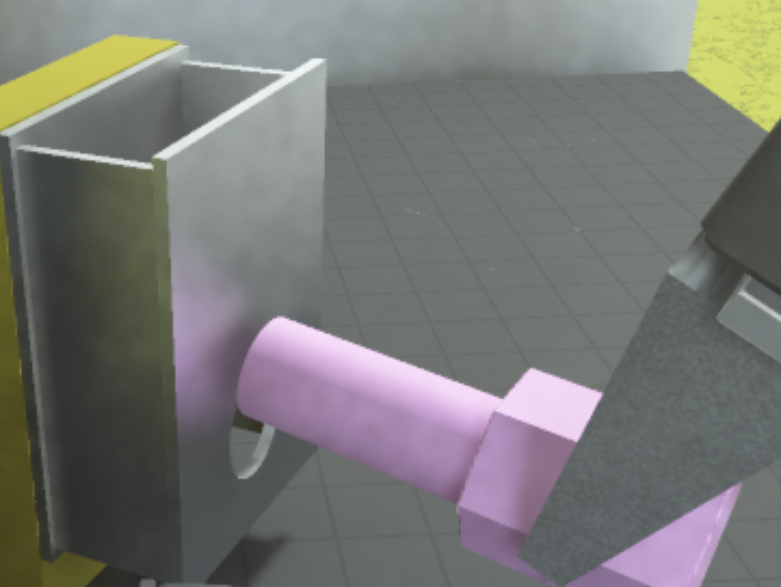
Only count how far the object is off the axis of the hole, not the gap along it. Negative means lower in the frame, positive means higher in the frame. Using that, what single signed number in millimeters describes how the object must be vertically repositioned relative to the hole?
-14.8 mm
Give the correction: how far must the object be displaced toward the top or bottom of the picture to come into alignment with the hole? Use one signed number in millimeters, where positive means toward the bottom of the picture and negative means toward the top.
+14.8 mm
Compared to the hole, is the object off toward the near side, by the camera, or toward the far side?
Toward the near side, 10.9 mm.
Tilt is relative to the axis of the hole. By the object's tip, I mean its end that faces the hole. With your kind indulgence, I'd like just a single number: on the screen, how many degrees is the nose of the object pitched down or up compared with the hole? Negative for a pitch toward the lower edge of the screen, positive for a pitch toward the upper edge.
+8°
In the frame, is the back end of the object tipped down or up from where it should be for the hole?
down
